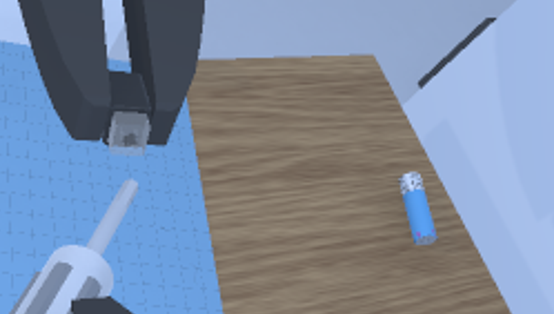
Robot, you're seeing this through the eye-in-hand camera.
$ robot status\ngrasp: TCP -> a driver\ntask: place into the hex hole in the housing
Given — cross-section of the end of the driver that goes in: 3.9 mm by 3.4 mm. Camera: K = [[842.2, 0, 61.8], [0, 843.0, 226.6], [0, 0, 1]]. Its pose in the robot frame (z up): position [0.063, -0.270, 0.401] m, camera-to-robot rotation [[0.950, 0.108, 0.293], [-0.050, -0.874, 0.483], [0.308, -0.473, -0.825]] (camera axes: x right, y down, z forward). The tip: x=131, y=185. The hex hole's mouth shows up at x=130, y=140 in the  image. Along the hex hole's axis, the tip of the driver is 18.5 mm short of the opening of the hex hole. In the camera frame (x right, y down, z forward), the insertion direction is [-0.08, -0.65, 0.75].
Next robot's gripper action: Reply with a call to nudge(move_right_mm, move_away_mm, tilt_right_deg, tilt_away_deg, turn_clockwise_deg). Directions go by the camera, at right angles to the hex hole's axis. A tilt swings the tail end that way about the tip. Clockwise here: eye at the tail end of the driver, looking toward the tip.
nudge(2.3, 0.6, 24, 11, 11)
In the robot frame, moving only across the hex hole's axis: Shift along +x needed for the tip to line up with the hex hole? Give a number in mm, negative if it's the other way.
+2.3
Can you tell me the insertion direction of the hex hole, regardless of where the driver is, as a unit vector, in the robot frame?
[0.07, 0.94, -0.34]
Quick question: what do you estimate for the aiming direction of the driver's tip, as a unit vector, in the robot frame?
[0.50, 0.83, -0.25]
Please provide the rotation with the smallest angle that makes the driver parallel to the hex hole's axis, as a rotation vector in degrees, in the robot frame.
[-3, 9, 24]
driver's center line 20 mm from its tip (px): x=104, y=231
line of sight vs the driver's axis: 36°
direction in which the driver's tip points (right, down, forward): [0.36, -0.55, 0.75]
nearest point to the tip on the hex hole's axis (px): x=141, y=184
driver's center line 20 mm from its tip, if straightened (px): x=144, y=240
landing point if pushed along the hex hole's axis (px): x=121, y=140
